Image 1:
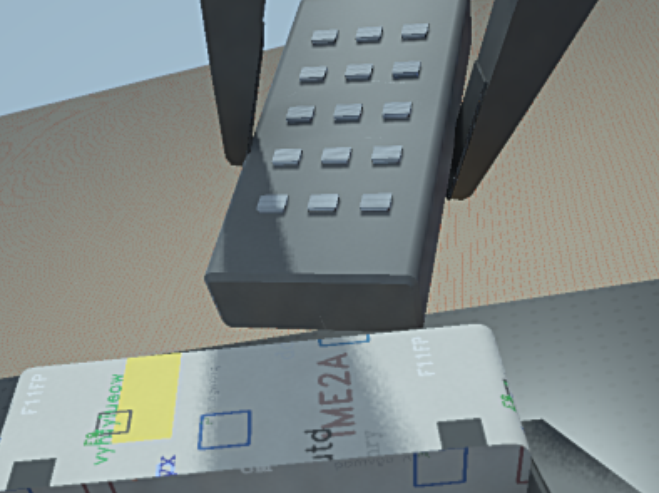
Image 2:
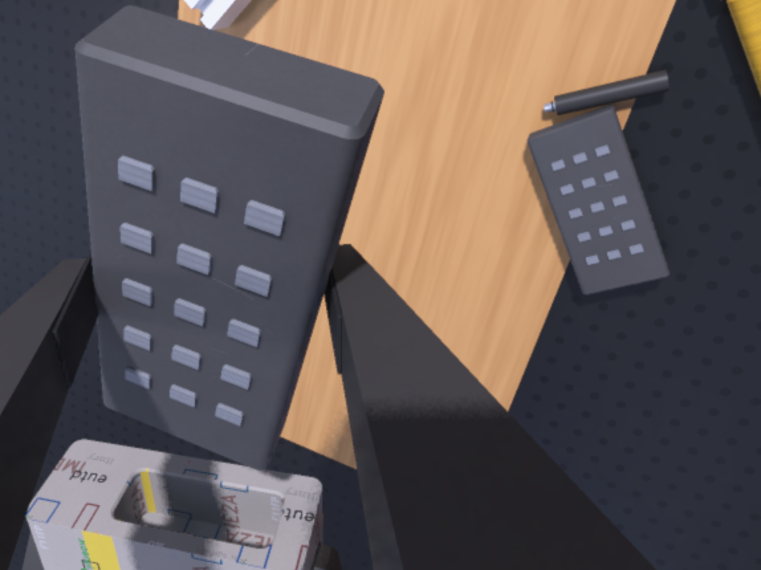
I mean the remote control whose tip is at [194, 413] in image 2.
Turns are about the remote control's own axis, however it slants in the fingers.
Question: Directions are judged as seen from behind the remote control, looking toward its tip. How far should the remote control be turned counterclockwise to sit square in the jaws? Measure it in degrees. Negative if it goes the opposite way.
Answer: 22

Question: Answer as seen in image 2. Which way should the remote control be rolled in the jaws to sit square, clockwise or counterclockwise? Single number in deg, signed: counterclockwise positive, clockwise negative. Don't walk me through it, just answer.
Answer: 22

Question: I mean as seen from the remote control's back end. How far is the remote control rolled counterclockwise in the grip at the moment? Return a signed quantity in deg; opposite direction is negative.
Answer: -22
